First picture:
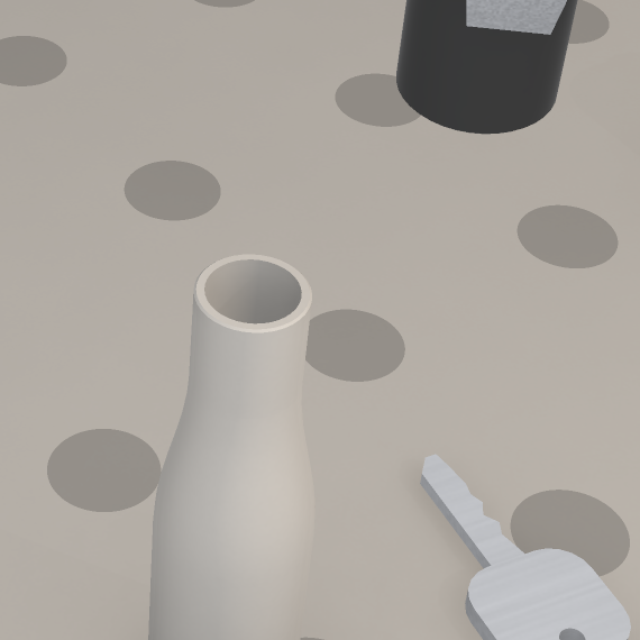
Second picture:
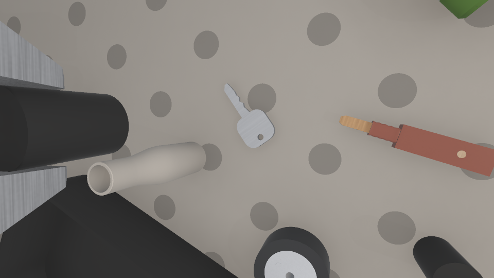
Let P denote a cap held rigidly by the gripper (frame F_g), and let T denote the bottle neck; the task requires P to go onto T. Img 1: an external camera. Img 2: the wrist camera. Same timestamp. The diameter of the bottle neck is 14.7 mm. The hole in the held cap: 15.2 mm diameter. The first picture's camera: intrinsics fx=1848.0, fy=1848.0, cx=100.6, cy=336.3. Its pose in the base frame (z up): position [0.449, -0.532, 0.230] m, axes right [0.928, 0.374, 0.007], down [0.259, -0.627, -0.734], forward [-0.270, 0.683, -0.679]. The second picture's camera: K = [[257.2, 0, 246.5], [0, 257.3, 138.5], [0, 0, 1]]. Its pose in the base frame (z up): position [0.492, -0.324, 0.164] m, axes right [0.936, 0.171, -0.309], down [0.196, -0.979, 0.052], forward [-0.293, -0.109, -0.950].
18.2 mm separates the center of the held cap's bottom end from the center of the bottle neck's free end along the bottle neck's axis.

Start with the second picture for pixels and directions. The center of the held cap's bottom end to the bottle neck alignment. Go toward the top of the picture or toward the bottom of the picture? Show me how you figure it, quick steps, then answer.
Leading end at (105, 124), bottle neck at (99, 178)
Gap along the axis ≈ 18.2 mm
Pushed straight on, it lands at (143, 124)
Its miss has a component of 48.3 px toward the top of the picture
Scale that way ≈ 2.4 px/mm
Offset = 48.3 / 2.4 = 20.1 mm
So: down

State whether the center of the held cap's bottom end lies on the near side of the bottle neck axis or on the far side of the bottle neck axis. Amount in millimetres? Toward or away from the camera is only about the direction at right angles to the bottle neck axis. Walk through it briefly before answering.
The second picture: leading end at (105, 124), bottle neck at (99, 178)
The first picture: leading end at (475, 85), bottle neck at (253, 291)
Let g be the gap along the axis, d the offset away from the second picture's camera, and s the offset downward in the second picture
s ≈ -20.1 mm
In the second picture it looks -5.0 mm out along the axis: 0.75 g + 0.65 d + 0.07 s = -5.0
In the first picture it looks 25.5 mm across the axis (right is positive): -1.0 d + 0.05 s = 25.5
Solving: g = 18.2 mm, d = -26.5 mm
So: 26.5 mm to the near side
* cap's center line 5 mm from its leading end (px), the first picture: (481, 52)
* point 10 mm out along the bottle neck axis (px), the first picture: (258, 228)
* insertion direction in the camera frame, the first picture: [-0.01, 0.73, 0.68]
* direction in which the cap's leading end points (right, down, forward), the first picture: [0.00, 0.71, 0.71]
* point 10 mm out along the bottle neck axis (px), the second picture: (77, 183)
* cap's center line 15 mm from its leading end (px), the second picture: (60, 126)
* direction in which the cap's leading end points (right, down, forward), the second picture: [0.31, -0.09, 0.95]
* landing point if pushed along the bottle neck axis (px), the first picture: (455, 199)

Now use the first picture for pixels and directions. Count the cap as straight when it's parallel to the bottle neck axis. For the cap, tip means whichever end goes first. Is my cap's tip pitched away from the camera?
Yes.

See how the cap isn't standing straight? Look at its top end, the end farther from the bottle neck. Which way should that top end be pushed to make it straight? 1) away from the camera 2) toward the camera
1
